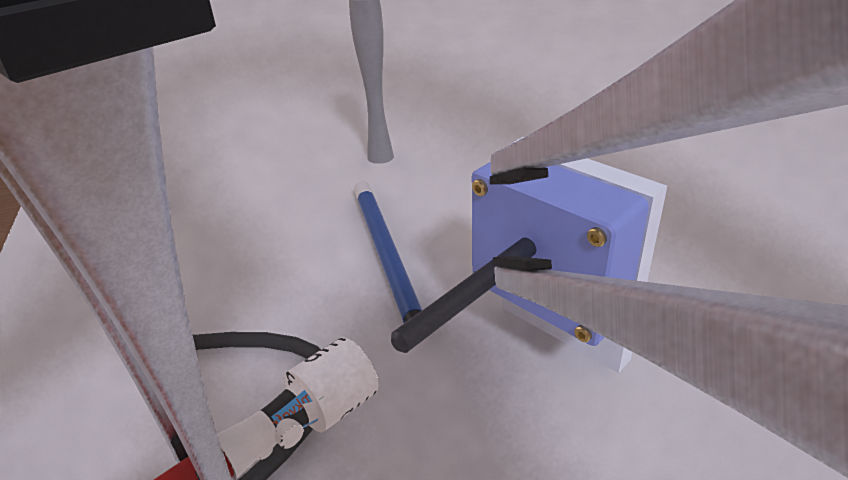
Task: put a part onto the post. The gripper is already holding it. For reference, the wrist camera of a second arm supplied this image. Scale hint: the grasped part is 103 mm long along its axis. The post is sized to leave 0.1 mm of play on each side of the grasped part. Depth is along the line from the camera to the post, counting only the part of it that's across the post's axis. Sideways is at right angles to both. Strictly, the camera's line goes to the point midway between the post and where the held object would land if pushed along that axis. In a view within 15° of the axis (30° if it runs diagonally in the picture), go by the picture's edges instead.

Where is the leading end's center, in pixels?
(357,365)
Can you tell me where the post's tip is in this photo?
(396,344)
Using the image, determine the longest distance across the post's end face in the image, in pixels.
16
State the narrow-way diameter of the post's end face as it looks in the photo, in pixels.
7
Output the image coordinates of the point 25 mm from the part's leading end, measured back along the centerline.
(285,414)
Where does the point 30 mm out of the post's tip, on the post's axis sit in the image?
(315,405)
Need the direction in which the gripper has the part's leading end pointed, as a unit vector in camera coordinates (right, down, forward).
[0.70, -0.41, 0.59]
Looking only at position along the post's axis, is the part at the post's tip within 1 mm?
no
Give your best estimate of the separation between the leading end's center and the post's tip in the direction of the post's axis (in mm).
11.6
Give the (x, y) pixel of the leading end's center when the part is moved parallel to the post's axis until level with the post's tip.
(386,344)
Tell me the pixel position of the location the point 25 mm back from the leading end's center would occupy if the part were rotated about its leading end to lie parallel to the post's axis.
(286,417)
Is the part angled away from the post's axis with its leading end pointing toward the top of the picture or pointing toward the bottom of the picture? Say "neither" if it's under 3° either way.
neither
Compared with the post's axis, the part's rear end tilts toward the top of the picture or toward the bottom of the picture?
up
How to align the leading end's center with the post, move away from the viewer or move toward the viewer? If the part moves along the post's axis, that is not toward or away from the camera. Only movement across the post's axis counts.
toward
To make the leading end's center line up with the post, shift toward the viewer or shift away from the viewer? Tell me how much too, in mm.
5.5 mm toward
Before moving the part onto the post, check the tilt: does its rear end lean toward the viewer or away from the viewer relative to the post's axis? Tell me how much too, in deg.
1° toward
